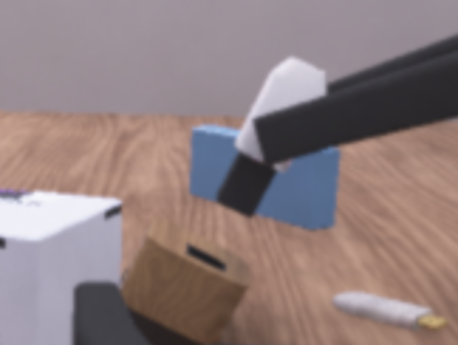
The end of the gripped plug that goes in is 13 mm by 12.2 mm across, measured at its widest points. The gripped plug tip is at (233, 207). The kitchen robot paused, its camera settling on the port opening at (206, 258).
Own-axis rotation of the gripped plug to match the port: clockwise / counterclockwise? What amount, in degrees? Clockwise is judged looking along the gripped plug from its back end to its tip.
Hard to tell from this view: probably between 9° clockwise and 23° counterclockwise. A closer look or another angle would help.
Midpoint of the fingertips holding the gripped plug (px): (256, 137)
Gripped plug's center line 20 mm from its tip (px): (264, 149)
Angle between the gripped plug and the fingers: 46°
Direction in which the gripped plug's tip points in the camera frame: [-0.43, 0.85, 0.30]
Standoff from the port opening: 18.3 mm
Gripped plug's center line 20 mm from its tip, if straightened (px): (264, 149)
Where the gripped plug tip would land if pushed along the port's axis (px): (206, 258)
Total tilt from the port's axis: 0°
